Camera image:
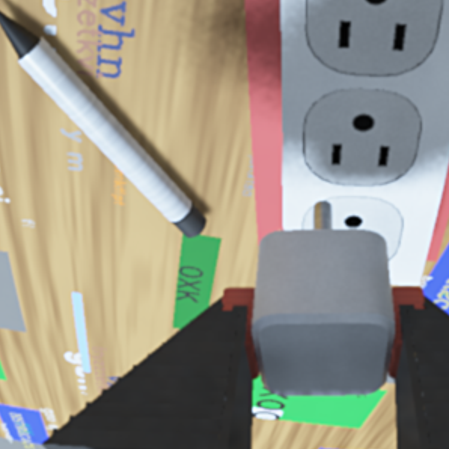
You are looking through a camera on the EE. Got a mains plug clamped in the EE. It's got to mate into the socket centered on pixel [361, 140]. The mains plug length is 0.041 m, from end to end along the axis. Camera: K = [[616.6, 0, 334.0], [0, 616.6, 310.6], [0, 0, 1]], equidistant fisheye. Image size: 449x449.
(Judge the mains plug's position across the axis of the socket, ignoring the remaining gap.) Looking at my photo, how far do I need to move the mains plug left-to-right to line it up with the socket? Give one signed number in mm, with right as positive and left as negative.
+10.6 mm

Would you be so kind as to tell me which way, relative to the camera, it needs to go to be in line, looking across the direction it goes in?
Toward the camera
